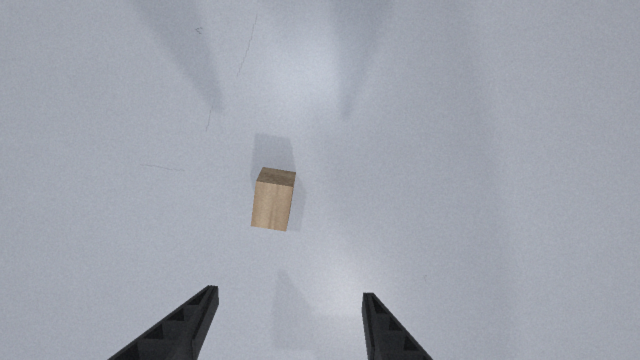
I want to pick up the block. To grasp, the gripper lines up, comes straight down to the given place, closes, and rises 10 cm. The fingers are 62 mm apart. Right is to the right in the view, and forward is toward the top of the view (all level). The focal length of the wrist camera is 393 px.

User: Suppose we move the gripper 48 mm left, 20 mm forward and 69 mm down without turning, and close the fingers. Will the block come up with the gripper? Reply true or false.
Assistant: false

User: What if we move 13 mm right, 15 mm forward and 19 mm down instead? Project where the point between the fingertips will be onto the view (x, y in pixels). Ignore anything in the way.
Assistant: [320, 246]

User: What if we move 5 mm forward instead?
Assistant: [290, 287]

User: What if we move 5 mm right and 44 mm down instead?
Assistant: [307, 247]

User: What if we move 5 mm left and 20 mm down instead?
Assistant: [282, 272]

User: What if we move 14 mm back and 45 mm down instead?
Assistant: [298, 268]

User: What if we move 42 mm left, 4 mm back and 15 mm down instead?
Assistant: [205, 285]

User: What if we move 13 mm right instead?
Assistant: [321, 298]
